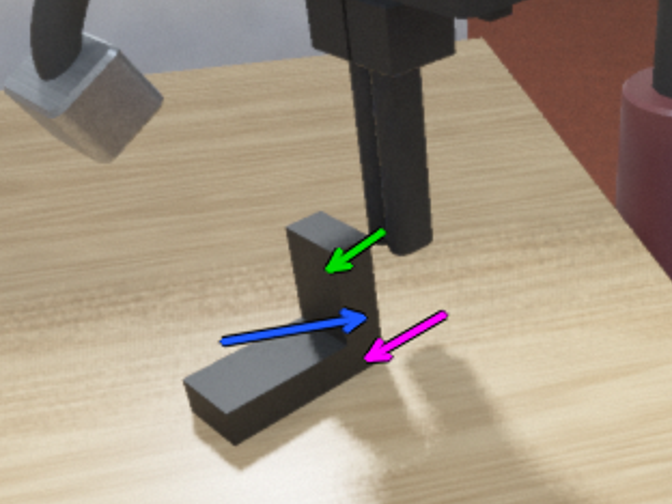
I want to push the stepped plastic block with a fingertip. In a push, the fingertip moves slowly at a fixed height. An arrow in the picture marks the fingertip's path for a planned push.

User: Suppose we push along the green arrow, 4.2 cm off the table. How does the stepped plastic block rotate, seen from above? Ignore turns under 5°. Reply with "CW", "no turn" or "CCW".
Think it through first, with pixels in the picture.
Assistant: The push goes from (381, 232) to (330, 268).
In the picture, it goes mostly left.
The center of mass is at (305, 334). Projected to the push's height, it's at (297, 291).
The push's line passes through the center of mass.
Pushing left, through the center of mass, slides it with almost no turn.
Answer: no turn
